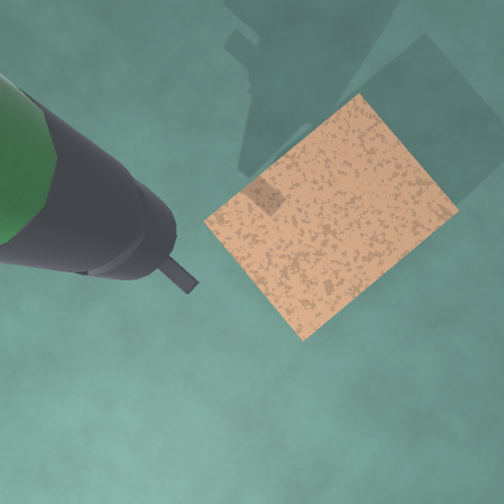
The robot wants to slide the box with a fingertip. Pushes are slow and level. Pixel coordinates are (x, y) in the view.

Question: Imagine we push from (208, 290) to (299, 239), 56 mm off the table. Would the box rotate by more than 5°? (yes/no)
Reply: no
